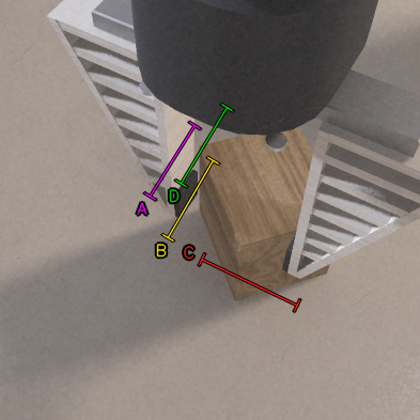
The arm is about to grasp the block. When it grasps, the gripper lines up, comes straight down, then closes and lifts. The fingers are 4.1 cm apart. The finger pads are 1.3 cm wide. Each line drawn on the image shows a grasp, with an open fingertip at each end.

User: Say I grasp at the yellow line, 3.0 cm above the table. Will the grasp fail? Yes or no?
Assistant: Yes
